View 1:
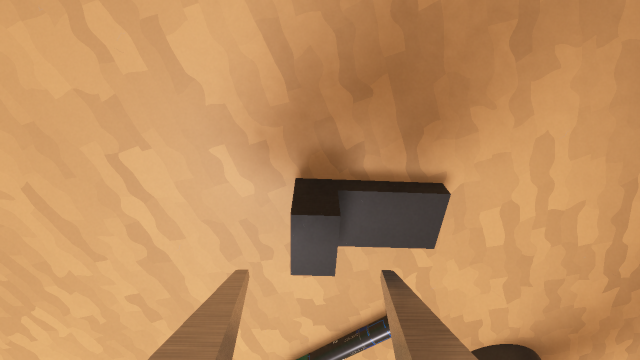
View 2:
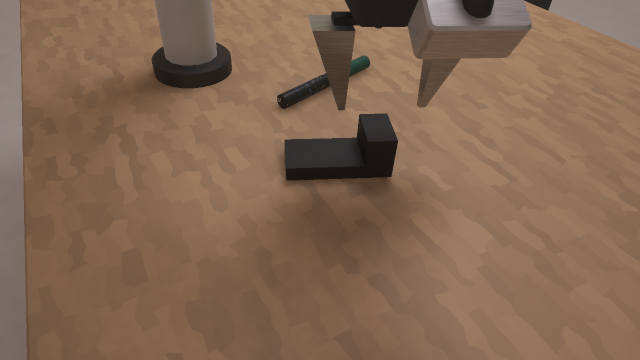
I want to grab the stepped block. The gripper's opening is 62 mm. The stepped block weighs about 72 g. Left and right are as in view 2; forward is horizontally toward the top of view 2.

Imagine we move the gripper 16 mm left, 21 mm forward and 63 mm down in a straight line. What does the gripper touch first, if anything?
The stepped block
